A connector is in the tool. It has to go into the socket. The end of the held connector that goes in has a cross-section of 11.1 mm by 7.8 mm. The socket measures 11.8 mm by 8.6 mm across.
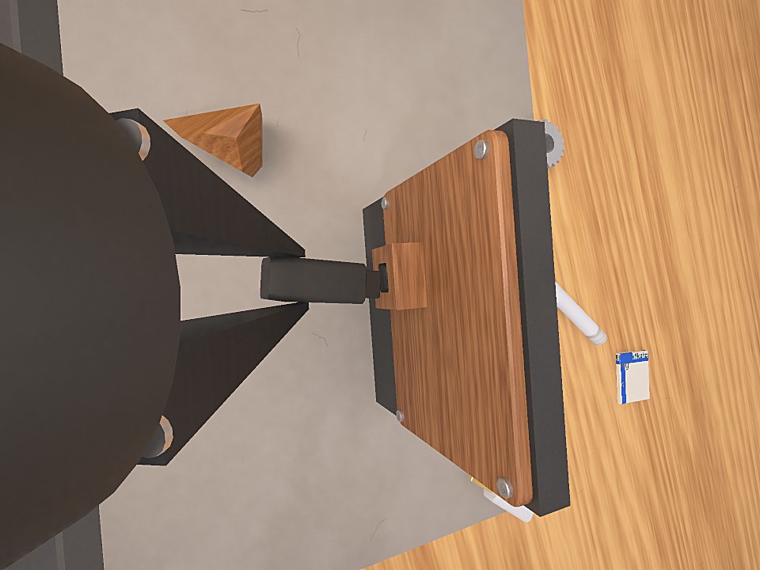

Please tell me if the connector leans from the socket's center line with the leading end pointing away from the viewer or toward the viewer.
away
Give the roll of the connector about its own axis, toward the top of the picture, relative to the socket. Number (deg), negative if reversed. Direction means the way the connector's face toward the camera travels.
-1
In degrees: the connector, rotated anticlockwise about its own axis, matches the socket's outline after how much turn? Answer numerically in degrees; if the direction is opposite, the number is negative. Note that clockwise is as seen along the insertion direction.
+1
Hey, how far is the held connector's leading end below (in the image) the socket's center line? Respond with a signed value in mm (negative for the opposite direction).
+2.6
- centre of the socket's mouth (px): [383, 277]
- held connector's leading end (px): [375, 284]
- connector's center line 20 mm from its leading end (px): [330, 282]
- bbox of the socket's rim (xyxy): [378, 262, 388, 292]
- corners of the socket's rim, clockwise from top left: [378, 264], [386, 262], [388, 292], [380, 292]
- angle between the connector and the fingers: 48°
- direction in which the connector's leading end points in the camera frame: [0.86, 0.05, 0.51]
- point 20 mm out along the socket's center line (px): [335, 281]
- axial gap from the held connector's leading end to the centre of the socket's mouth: 2.8 mm
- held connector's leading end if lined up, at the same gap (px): [376, 278]
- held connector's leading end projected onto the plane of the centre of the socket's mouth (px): [382, 284]
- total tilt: 11°
